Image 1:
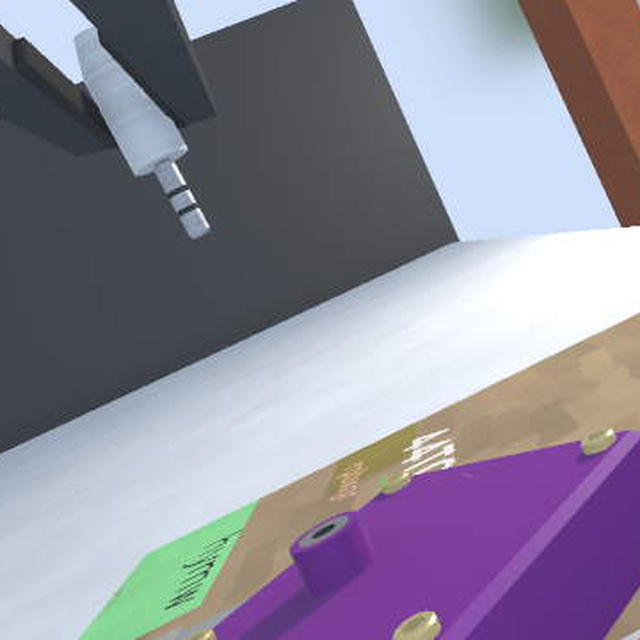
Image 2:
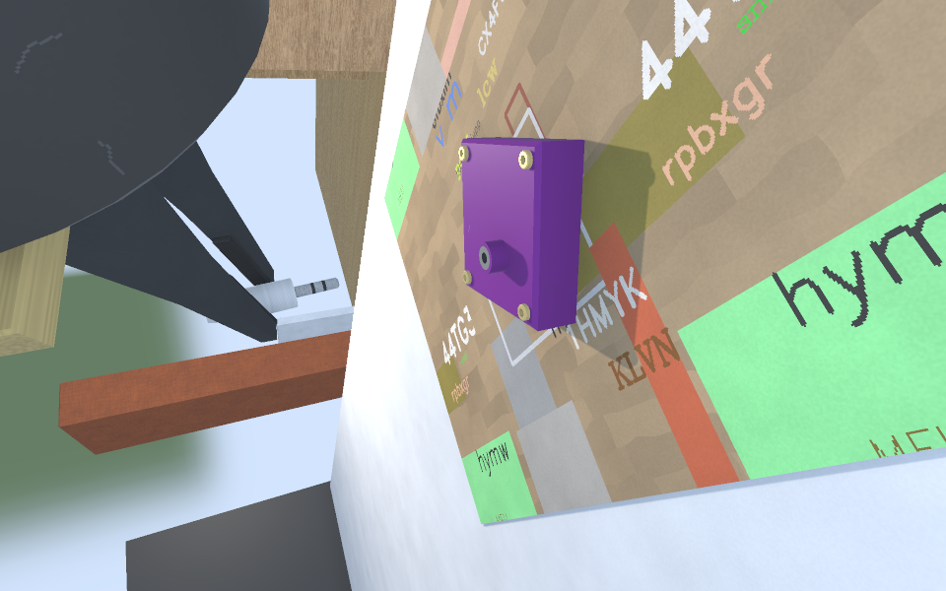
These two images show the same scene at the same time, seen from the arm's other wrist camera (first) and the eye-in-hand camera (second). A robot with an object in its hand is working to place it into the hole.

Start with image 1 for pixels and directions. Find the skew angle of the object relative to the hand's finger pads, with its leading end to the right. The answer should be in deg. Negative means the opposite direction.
12
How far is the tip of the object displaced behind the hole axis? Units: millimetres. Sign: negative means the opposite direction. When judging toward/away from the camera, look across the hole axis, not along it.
2.6
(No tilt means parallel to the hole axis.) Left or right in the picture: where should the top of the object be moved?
Right
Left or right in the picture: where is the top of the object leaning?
Left
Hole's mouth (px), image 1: [323, 531]
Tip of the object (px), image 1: [201, 235]
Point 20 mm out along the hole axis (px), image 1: [274, 415]
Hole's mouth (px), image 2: [484, 258]
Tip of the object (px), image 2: [338, 282]
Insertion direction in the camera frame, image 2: [0.91, -0.16, 0.39]
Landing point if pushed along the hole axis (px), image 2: [482, 261]
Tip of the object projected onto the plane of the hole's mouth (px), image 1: [325, 525]
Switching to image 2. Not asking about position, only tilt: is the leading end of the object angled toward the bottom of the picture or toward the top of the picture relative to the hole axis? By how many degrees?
Up, 5 deg
